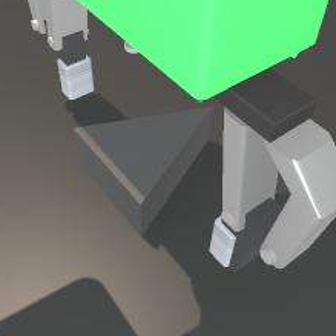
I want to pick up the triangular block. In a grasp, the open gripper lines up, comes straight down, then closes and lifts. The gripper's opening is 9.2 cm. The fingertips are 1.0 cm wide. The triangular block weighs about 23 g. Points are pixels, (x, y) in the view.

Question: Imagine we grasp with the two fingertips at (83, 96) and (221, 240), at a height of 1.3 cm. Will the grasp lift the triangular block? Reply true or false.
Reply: true
